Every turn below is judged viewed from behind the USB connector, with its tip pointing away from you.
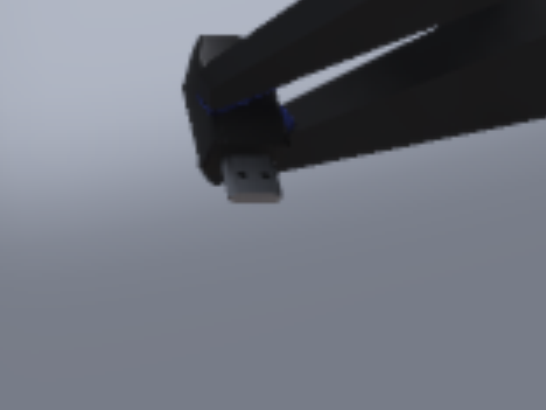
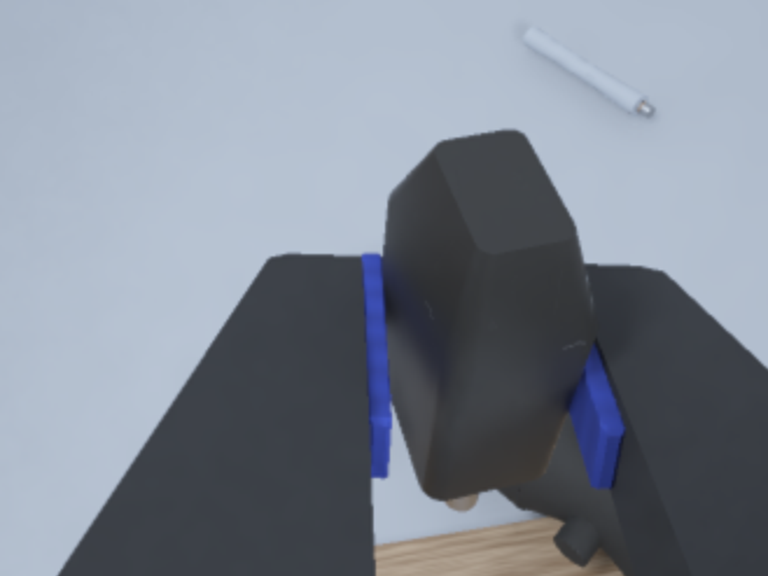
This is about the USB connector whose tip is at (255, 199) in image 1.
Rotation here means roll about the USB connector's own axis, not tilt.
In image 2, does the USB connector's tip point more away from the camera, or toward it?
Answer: Away

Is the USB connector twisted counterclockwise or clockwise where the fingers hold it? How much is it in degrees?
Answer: Counterclockwise, 16°

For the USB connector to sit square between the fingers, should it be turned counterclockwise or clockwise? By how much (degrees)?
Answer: Clockwise, 16°
